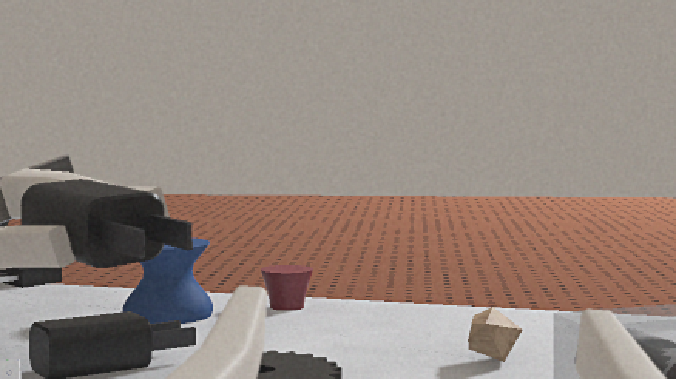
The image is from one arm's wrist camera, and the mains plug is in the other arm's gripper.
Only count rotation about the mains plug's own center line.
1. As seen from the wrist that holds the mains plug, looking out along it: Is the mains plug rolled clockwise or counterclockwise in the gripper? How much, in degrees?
counterclockwise, 12.7°

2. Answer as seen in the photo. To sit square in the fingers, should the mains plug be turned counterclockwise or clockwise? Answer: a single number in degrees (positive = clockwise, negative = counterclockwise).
-12.7

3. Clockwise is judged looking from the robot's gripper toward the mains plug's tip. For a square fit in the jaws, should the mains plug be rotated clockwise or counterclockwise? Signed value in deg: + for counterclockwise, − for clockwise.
-12.7

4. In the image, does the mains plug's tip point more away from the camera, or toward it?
toward
